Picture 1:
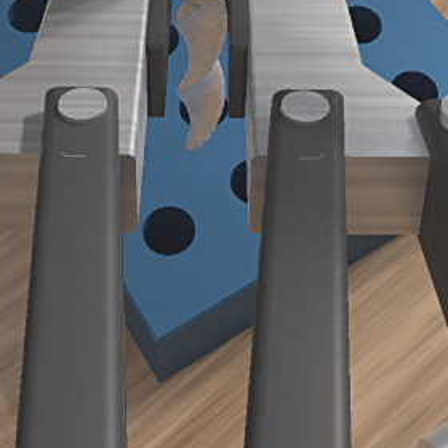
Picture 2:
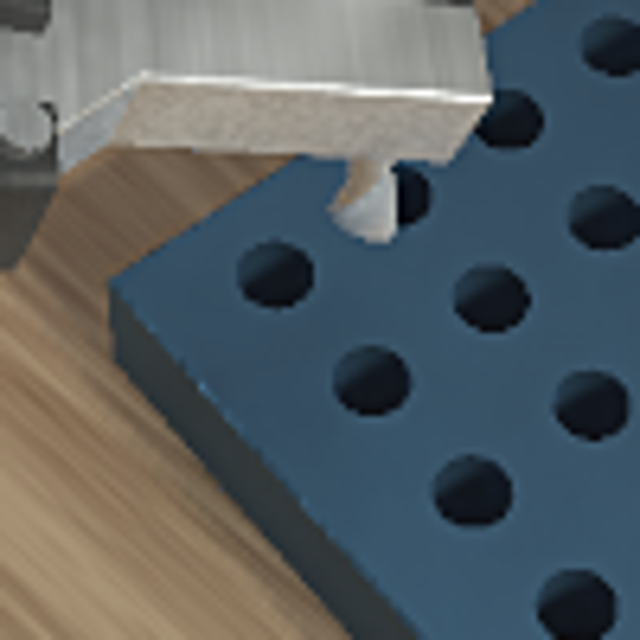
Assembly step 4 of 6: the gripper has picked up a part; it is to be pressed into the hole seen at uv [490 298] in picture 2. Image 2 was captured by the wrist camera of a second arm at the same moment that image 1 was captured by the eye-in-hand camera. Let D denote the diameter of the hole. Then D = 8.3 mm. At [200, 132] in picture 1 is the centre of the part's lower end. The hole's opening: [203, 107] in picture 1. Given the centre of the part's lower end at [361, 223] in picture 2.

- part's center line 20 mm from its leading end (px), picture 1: [200, 58]
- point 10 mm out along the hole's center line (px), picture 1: [203, 75]
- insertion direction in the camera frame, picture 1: [-0.03, 0.62, 0.78]
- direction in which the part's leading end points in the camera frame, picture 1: [-0.03, 0.62, 0.78]
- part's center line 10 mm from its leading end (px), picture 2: [366, 168]
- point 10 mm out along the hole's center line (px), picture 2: [498, 249]
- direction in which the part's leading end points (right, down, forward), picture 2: [-0.02, 0.57, 0.82]
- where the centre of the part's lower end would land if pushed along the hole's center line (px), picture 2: [355, 307]
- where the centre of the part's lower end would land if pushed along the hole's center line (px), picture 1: [200, 184]
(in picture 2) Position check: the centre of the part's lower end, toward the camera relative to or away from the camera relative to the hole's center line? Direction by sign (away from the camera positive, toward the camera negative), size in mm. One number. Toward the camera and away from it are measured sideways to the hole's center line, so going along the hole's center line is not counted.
-3
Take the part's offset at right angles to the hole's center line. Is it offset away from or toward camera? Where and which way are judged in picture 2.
Toward
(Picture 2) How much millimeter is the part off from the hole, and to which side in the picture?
14 mm to the left
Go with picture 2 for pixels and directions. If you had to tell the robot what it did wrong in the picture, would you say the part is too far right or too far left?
I'd say it's too far left.
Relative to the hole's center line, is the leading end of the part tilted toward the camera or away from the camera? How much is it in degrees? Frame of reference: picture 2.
0°
